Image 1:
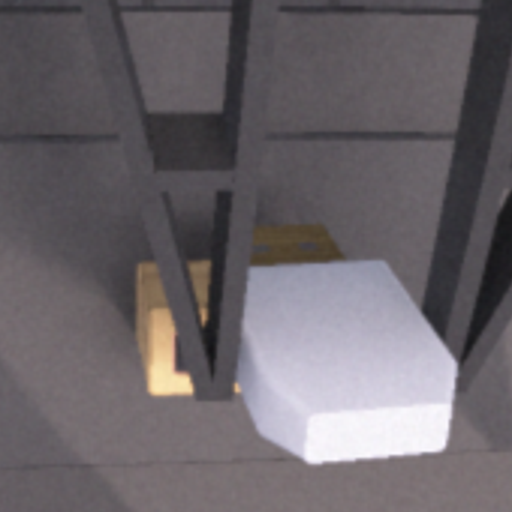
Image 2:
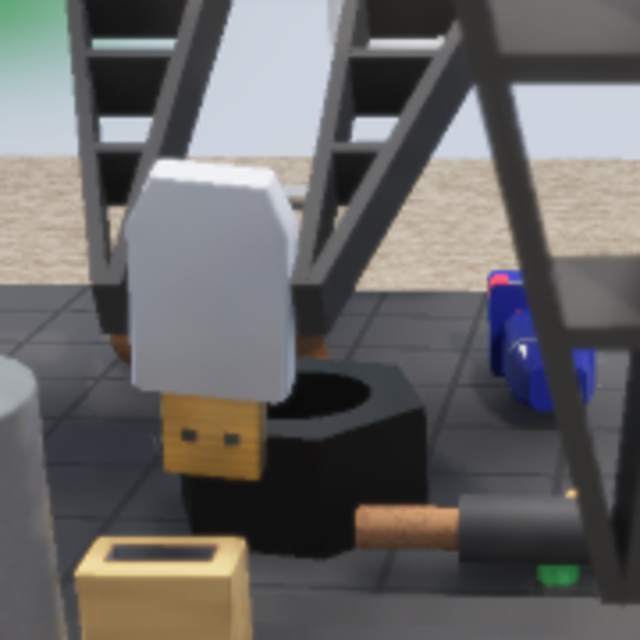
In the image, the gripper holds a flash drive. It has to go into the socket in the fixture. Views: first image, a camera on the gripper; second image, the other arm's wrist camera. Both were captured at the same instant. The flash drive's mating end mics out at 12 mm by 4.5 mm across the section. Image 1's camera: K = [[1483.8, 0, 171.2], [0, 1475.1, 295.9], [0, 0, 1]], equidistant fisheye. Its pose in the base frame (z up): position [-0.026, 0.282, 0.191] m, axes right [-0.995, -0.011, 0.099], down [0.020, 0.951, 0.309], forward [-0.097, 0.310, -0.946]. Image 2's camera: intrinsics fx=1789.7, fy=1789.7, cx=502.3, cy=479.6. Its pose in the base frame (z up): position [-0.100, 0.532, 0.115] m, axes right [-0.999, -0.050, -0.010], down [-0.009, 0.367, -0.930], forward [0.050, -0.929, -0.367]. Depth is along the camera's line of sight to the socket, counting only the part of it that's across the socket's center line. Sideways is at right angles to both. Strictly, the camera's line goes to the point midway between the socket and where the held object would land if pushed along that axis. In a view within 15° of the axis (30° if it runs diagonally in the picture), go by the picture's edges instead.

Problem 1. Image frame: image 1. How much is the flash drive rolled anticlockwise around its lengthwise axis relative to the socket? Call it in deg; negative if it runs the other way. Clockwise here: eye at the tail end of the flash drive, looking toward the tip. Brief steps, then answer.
Across its tip, its midline runs from (216, 246) to (321, 240)
Matched to the socket, that would run from (216, 246) to (321, 240)
So it's rolled about 0°
Answer: 0
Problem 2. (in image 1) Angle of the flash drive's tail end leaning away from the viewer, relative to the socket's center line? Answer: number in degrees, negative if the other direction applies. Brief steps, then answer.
Tip at (269, 243)
30 mm back along its center line: (349, 381)
If it were straight, that would be at (322, 333)
The difference has a component of 57.8 px away from the viewer
At about 9.85 px/mm, that's 57.8 / 9.85 = 5.9 mm
Its tail end leans asin(5.9 / 30) = 11° that way, so its tip points toward the viewer
Answer: +11
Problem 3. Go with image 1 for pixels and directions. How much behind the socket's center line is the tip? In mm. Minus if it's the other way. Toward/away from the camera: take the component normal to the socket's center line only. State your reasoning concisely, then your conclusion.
Image 1: tip at (269, 243), socket at (227, 351)
Image 2: tip at (214, 468), socket at (161, 553)
Let g be the gap along the axis, d the offset away from image 1's camera, and s the offset to the right in image 1
s ≈ 9.6 mm
In image 1 it looks -9.5 mm out along the axis: 0.37 g + 0.93 d - 0.07 s = -9.5
In image 2 it looks 10.0 mm out along the axis: 0.92 g - 0.39 d + 0.07 s = 10.0
Solving: g = 5.2 mm, d = -11.6 mm
Answer: -11.6
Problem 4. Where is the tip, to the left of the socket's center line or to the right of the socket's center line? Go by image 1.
Right
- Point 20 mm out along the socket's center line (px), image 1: (252, 417)
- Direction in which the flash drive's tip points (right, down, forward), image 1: [-0.19, -0.46, 0.87]
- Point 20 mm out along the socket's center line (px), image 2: (147, 392)
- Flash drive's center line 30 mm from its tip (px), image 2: (213, 246)
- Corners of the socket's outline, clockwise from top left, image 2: (114, 544), (218, 545), (210, 562), (104, 561)
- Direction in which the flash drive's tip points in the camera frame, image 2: [-0.08, 0.85, 0.52]
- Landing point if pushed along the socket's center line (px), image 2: (217, 506)
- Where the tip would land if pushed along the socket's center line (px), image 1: (262, 230)
